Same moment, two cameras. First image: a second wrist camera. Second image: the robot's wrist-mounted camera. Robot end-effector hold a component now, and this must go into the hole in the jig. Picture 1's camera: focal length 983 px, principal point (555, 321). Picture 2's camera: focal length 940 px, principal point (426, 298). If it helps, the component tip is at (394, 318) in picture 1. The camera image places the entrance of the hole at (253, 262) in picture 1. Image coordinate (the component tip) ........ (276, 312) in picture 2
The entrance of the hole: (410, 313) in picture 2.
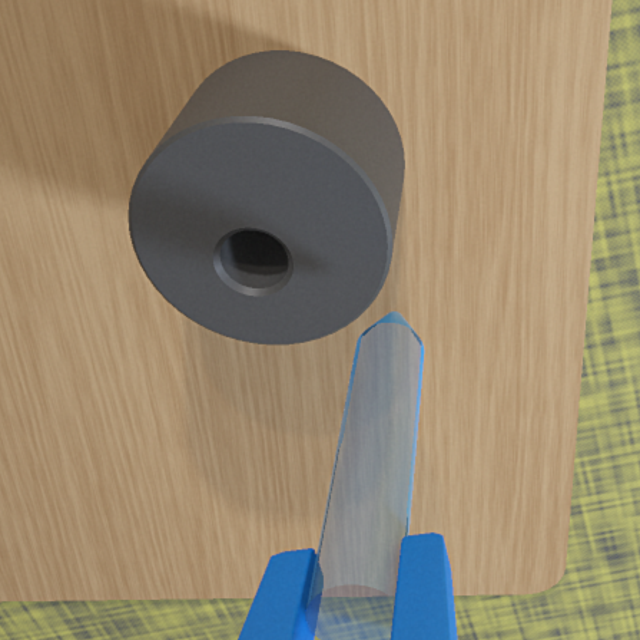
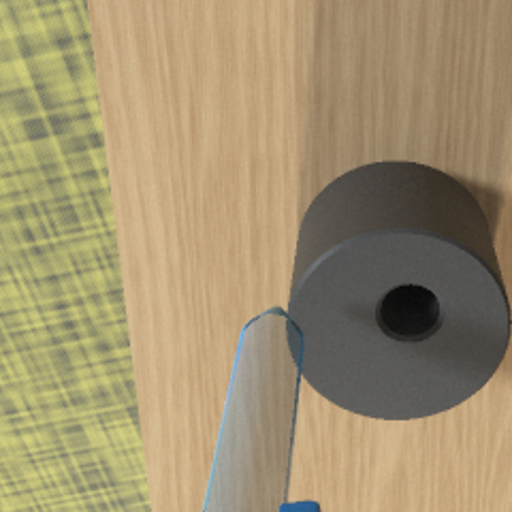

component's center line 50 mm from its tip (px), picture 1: (373, 471)
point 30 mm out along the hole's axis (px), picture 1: (223, 337)
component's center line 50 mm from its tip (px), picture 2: (254, 449)
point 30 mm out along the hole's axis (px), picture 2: (416, 382)
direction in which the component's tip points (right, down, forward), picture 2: [-0.06, -0.50, 0.87]
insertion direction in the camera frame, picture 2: [-0.06, -0.50, 0.87]
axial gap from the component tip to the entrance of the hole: 11.8 mm
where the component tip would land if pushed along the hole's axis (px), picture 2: (280, 287)
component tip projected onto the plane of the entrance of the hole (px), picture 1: (398, 290)
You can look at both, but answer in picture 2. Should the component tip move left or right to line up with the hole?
right
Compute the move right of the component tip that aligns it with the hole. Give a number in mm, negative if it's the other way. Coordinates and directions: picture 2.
+31.9
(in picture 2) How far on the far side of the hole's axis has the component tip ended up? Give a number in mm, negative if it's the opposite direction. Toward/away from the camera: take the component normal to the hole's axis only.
-6.0
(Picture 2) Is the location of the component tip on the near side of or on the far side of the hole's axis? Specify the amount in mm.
near side, 6.0 mm
